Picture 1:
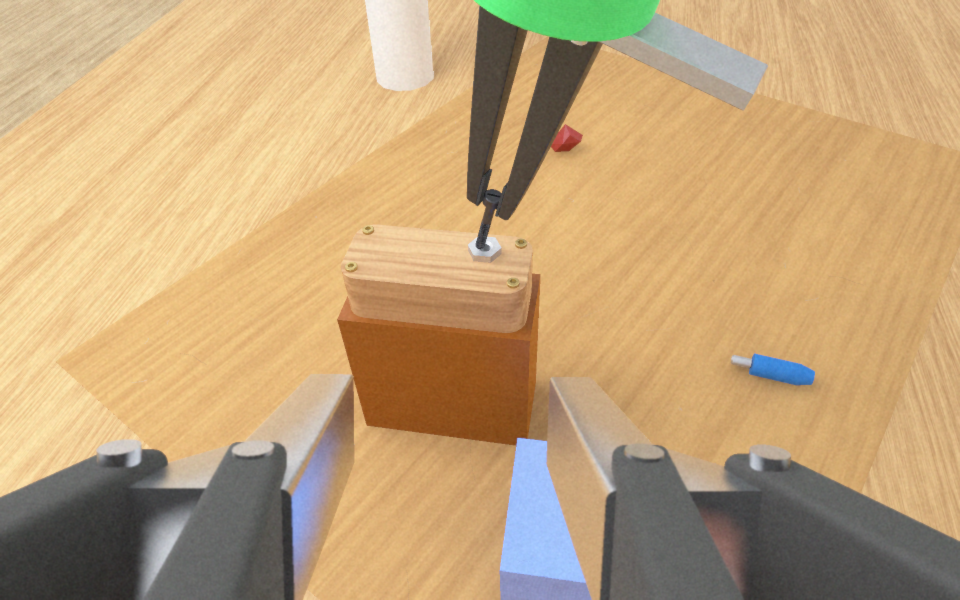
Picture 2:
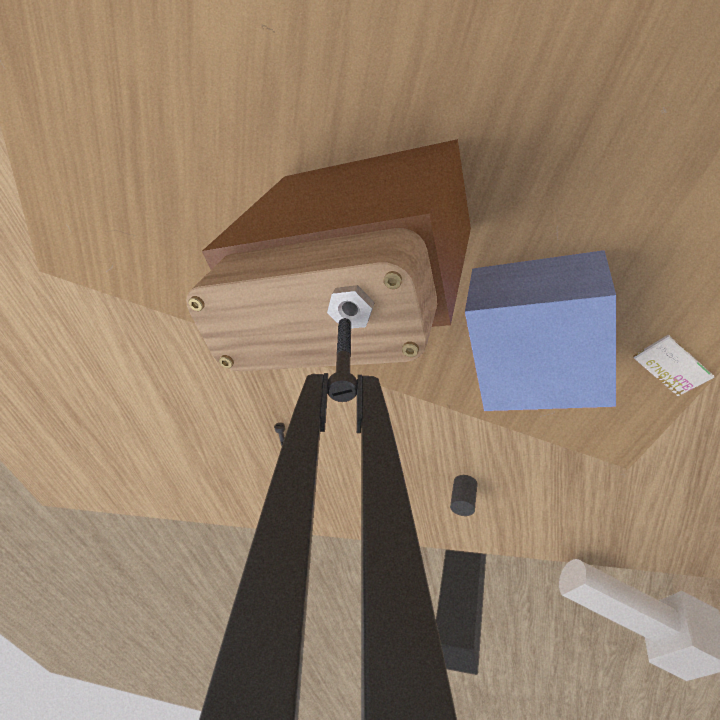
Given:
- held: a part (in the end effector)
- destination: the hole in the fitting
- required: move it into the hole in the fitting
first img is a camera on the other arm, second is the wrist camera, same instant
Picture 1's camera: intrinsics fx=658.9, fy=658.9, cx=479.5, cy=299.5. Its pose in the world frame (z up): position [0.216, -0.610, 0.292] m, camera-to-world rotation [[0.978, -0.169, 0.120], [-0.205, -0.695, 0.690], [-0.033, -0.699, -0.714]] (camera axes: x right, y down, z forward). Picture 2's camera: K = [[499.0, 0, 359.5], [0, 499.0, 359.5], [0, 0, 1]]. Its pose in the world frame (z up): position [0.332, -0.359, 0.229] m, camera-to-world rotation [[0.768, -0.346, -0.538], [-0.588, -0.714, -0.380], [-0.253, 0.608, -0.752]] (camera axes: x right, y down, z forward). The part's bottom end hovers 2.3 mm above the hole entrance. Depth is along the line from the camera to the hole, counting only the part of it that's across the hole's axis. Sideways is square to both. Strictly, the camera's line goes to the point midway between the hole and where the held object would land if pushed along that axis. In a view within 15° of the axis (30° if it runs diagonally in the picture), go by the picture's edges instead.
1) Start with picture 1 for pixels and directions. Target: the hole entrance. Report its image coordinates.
(484, 246)
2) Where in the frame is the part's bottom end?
(479, 245)
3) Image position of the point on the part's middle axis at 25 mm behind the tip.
(491, 203)
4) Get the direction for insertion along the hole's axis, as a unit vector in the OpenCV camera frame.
[0.03, 0.70, 0.71]
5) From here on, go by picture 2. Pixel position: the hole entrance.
(349, 310)
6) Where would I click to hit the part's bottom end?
(344, 323)
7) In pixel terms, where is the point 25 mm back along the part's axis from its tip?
(342, 380)
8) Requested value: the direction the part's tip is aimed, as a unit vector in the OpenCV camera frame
[0.00, -0.65, 0.76]
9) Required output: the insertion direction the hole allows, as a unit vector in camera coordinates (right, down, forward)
[0.25, -0.61, 0.75]
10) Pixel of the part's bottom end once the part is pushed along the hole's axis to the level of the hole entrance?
(347, 318)
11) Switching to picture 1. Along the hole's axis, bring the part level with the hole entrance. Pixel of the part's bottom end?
(479, 250)
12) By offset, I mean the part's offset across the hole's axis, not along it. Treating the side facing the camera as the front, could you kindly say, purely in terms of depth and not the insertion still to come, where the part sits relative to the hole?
In front of it
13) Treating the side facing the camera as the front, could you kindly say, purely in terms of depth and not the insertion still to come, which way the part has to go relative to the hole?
Toward the back
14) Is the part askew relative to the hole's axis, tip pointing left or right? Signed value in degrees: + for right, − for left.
-12
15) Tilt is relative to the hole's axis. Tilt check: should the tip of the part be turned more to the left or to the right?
right
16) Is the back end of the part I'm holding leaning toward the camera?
Yes.
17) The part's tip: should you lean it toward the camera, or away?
toward
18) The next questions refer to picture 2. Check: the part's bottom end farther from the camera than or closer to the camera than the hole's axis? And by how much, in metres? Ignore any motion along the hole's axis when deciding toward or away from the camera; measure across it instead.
Farther, 0.0031 m
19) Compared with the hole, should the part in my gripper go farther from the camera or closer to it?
It should go closer to the camera.
